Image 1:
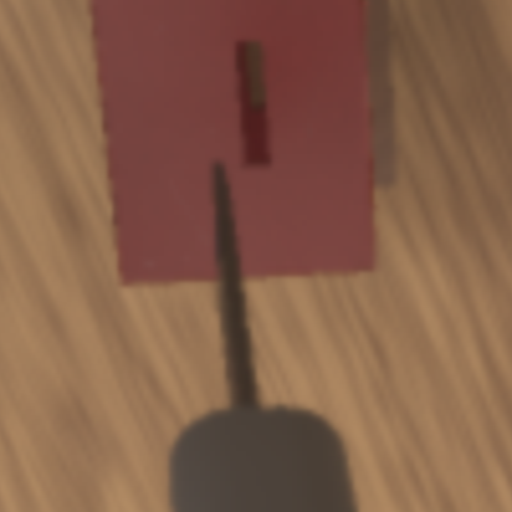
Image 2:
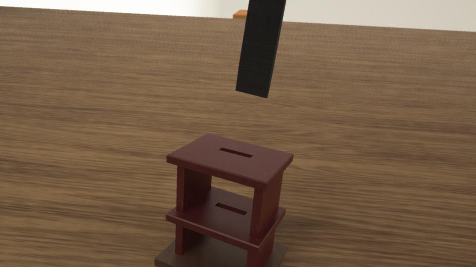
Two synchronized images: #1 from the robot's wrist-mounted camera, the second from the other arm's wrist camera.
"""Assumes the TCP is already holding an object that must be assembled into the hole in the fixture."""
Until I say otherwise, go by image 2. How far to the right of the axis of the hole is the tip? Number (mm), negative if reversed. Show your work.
Tip at (251, 94), hole at (235, 152)
Gap along the axis ≈ 22.2 mm
Pushed straight in, it lands at (245, 158)
Its miss has a component of 9.8 px to the right
Scale that way ≈ 2.92 px/mm
Offset = 9.8 / 2.92 = 3.4 mm
=> 3.4

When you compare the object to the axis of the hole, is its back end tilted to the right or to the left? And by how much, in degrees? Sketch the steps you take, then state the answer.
Tip at (251, 94)
20 mm back along its center line: (262, 29)
If it were straight, that would be at (257, 28)
The difference has a component of 5.1 px to the right
At about 3.35 px/mm, that's 5.1 / 3.35 = 1.5 mm
Its back end leans asin(1.5 / 20) = 4° that way, so its tip points to the left
=> Right, 4 degrees

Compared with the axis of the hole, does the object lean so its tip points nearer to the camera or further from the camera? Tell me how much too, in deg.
Nearer, 3 degrees

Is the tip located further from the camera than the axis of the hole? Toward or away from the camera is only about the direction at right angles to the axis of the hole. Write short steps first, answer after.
Image 2: tip at (251, 94), hole at (235, 152)
Image 1: tip at (220, 219), hole at (253, 104)
Let g be the gap along the axis, d the offset away from image 2's camera, and s the offset to the right in image 2
s ≈ 3.4 mm
In image 2 it looks 18.8 mm out along the axis: 0.92 g + 0.38 d - 0.01 s = 18.8
In image 1 it looks -1.8 mm across the axis (right is positive): 0.83 d + 0.56 s = -1.8
Solving: g = 22.3 mm, d = -4.5 mm
=> No

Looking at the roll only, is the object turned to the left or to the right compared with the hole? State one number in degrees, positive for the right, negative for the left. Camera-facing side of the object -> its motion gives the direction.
-3
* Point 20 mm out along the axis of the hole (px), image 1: (246, 159)
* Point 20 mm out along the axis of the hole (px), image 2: (240, 96)
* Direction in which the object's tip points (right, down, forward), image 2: [-0.16, 0.95, 0.28]
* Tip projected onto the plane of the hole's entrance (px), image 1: (229, 155)

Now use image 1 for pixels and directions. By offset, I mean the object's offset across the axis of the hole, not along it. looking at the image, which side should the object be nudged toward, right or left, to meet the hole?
right

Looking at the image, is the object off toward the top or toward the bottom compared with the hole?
It's off toward the bottom of the image.

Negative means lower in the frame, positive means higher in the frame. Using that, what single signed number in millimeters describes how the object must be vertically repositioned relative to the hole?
+5.0 mm
